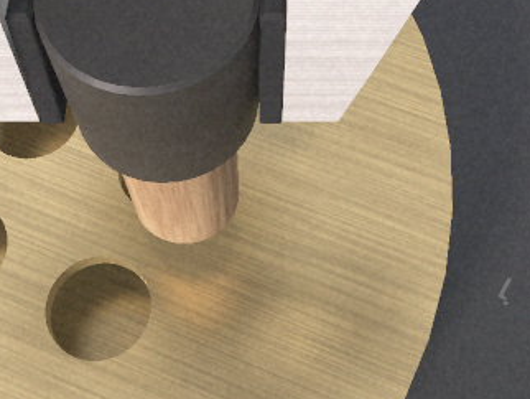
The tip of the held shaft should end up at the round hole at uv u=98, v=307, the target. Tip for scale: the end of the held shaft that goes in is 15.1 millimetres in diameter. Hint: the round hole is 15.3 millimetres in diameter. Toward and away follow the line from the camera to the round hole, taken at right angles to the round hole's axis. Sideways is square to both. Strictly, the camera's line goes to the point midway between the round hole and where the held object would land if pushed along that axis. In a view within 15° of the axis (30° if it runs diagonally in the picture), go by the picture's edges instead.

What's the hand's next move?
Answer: Shift the held shaft 1.7 cm left and 0.8 cm to the near side. Then push it straight in.
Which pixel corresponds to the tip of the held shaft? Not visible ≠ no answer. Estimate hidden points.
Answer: [186, 192]
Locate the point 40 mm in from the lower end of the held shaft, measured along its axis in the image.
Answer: [157, 49]
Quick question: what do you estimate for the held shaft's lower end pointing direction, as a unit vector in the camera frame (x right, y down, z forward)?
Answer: [0.01, 0.43, 0.90]
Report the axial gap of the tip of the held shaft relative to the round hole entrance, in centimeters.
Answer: 1.0 cm
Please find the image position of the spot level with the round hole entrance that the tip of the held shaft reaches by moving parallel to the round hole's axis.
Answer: [190, 216]
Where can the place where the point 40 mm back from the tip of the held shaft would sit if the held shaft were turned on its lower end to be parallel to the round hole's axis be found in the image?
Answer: [157, 49]
